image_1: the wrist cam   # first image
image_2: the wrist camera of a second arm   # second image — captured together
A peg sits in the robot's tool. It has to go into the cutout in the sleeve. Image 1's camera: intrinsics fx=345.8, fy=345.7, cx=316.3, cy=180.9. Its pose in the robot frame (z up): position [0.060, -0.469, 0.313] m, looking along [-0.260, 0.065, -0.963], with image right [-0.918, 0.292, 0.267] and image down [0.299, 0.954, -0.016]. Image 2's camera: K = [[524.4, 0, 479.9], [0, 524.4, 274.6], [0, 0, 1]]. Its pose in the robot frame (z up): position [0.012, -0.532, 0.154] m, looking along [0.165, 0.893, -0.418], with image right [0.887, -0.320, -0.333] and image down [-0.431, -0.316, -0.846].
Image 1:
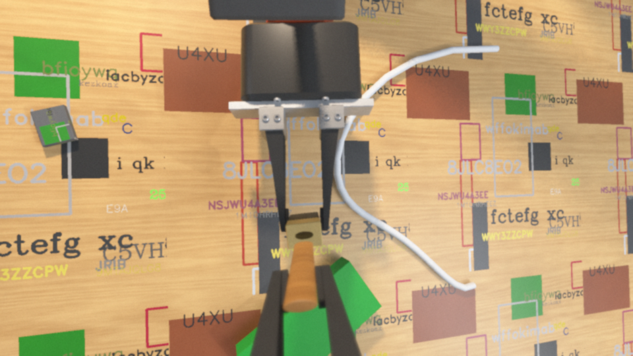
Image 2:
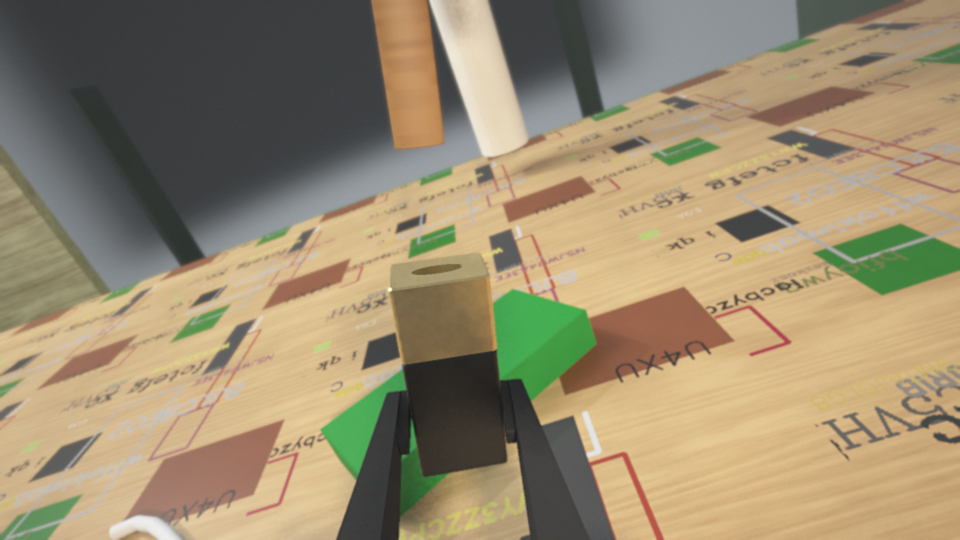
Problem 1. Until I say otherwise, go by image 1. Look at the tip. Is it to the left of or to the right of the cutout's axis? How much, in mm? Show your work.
Tip at [303, 244], cutout at [304, 235]
Gap along the axis ≈ 26.5 mm
Pushed straight in, it lands at [304, 235]
Its miss has a component of 0.0 px right
Scale that way ≈ 1.66 px/mm
Offset = 0.0 / 1.66 = 0.0 mm
So: 0.0 mm

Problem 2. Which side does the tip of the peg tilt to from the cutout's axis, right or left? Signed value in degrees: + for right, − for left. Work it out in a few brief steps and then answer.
Tip at [303, 244]
50 mm back along its center line: [302, 272]
If it were straight, that would be at [302, 272]
The difference has a component of 0.0 px left
At about 2.63 px/mm, that's 0.0 / 2.63 = 0.0 mm
Its tail end leans asin(0.0 / 50) = 0° that way
So: 0
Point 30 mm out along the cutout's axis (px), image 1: [303, 246]
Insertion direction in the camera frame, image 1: [-0.03, -0.03, 1.00]
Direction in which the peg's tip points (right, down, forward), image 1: [-0.03, -0.03, 1.00]
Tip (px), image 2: [420, 146]
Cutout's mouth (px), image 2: [437, 269]
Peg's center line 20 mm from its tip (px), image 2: [404, 35]
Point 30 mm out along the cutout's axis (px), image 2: [417, 128]
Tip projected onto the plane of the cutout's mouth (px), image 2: [437, 269]
